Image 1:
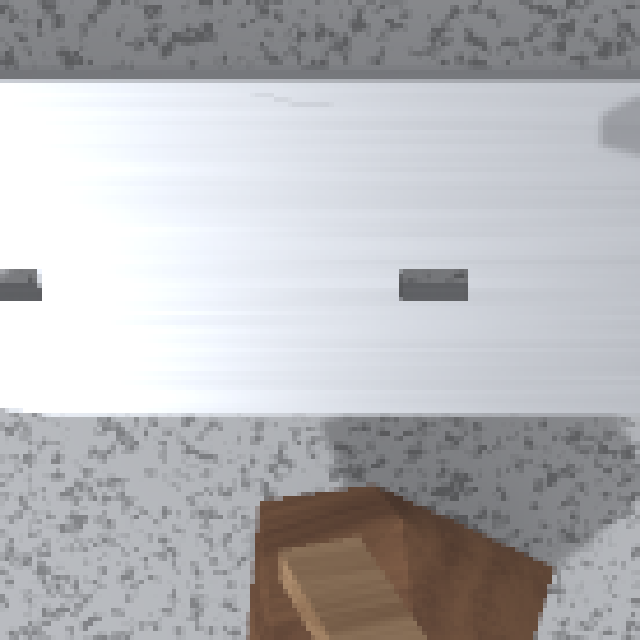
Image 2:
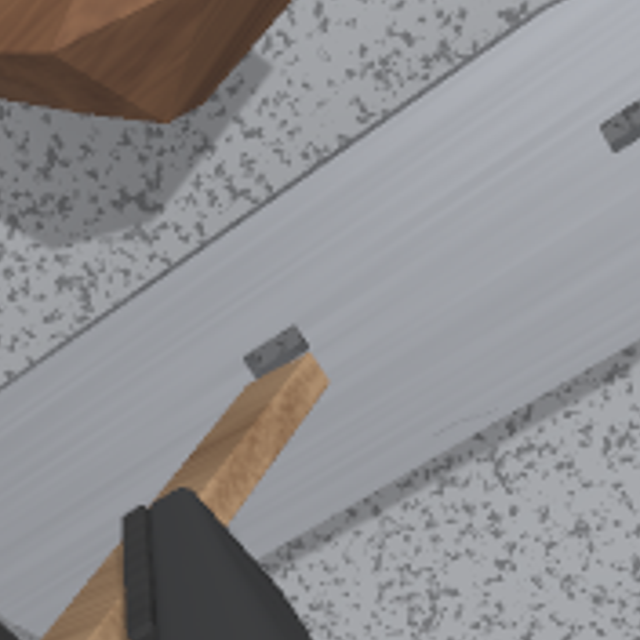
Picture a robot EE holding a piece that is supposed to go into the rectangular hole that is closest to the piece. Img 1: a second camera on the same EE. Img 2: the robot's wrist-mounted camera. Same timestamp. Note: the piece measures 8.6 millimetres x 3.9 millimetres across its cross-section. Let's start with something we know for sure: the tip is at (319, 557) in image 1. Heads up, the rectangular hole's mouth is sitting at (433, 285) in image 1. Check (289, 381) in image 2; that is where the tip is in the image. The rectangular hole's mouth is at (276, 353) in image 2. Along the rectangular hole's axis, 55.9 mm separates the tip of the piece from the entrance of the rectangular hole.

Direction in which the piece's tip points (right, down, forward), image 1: [-0.36, -0.49, 0.79]
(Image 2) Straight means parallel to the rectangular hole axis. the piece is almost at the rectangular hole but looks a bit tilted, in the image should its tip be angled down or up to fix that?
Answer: its tip should be angled down.
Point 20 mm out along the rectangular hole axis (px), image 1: (429, 345)
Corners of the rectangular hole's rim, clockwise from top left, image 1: (398, 269), (469, 269), (469, 301), (399, 301)
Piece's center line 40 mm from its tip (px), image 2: (116, 607)
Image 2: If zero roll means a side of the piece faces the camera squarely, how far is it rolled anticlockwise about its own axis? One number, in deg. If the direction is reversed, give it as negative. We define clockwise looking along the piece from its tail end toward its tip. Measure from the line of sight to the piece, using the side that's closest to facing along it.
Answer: -22.1
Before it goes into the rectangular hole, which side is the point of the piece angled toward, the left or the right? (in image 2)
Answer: It's angled toward the right.
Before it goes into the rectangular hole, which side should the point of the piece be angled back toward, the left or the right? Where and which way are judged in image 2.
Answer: It should be angled back toward the left.
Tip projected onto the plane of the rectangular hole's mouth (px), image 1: (354, 347)
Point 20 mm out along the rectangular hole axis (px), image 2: (268, 395)
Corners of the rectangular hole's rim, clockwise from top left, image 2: (241, 358), (294, 323), (311, 348), (258, 382)
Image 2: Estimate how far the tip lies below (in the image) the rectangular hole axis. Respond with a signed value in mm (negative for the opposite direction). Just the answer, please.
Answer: -13
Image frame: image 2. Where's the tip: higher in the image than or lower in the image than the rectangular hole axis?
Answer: Higher
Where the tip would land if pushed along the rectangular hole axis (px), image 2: (306, 262)
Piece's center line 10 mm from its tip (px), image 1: (348, 605)
